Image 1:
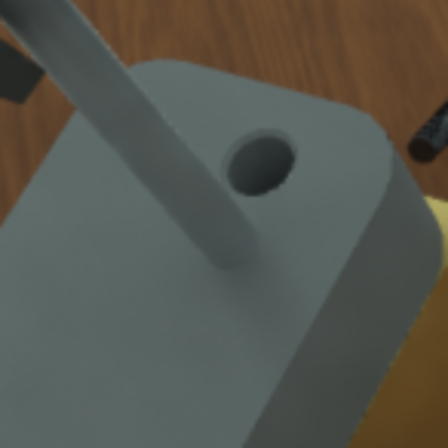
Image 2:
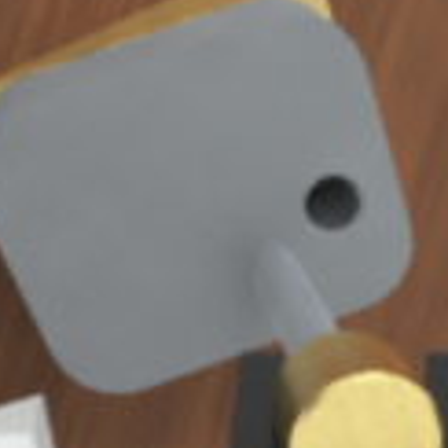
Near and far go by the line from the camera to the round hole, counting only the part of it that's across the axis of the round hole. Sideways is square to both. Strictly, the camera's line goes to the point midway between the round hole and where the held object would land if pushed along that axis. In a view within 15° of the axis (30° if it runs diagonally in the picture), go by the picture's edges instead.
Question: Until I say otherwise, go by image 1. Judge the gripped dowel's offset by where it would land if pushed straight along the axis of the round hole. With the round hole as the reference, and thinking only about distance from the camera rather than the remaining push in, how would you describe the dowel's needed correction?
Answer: Further from the camera

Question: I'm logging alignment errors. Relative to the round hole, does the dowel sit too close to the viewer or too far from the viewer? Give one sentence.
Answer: It sits too close to the viewer.

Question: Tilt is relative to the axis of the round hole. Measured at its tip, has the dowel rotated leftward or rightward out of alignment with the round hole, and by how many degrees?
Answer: Rightward, 2°

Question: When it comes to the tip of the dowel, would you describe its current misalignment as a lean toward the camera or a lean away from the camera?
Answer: Toward

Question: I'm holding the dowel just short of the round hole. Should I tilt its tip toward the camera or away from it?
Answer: Away from the camera.

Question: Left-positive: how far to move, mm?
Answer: -8.0 mm

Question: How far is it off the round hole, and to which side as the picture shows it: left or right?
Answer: 8.0 mm to the left
